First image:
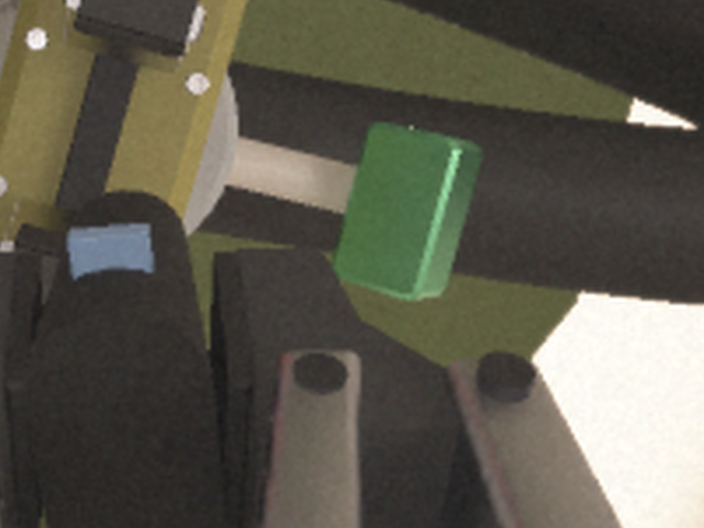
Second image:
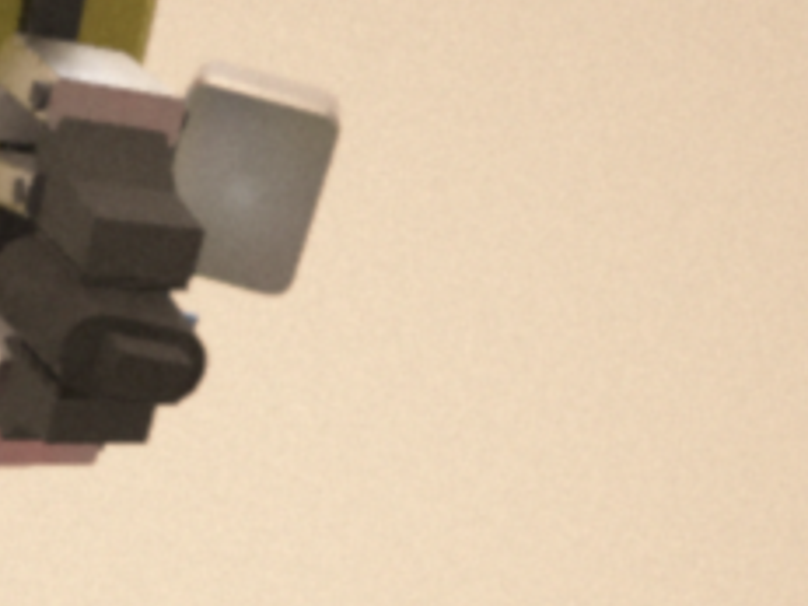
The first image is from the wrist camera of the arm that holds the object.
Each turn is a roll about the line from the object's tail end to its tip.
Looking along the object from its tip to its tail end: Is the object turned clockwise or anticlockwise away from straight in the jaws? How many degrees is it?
6° clockwise
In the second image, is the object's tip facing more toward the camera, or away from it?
Toward
